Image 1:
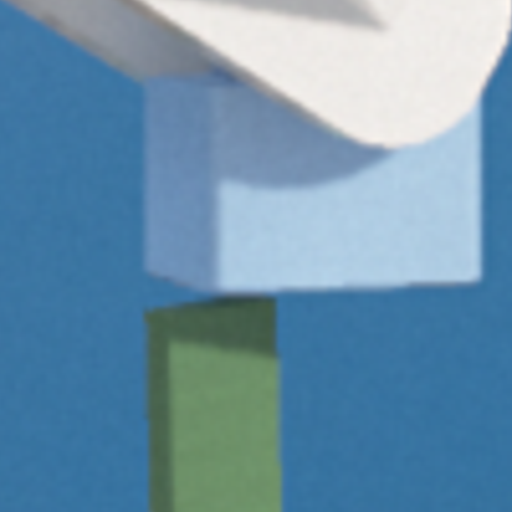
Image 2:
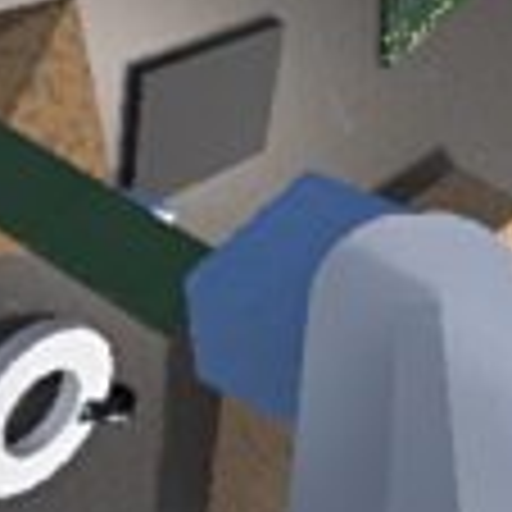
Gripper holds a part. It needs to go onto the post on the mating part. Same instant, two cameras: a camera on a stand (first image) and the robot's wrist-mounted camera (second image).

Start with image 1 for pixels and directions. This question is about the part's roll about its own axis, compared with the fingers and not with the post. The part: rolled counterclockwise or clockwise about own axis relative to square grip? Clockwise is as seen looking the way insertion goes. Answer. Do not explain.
Clockwise

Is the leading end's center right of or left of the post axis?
Right

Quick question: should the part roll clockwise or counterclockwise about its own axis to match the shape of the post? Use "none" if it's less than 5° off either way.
Counterclockwise

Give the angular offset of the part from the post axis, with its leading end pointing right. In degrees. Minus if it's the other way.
-1

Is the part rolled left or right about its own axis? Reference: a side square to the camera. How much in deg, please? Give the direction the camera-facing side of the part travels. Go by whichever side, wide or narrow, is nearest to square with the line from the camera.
Right, 22°

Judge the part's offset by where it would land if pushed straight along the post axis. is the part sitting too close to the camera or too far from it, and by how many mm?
too far from the camera, 1.2 mm

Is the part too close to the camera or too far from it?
Too far

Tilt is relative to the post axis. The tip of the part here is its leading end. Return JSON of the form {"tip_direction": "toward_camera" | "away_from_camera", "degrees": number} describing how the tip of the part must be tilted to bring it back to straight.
{"tip_direction": "away_from_camera", "degrees": 6}

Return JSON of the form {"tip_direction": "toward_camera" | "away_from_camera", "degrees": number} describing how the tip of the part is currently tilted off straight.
{"tip_direction": "toward_camera", "degrees": 6}
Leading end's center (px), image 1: (311, 280)
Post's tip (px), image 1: (210, 303)
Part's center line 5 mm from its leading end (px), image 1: (311, 196)
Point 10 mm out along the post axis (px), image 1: (206, 138)
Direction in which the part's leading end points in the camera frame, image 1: [0.01, 1.00, 0.10]
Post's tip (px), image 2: (194, 295)
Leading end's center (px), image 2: (252, 271)
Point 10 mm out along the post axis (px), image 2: (291, 356)
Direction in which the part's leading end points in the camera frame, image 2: [-0.85, -0.38, 0.38]
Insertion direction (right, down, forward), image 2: [-0.81, -0.47, 0.35]
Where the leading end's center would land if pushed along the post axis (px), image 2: (243, 266)
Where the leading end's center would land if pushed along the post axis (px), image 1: (311, 297)
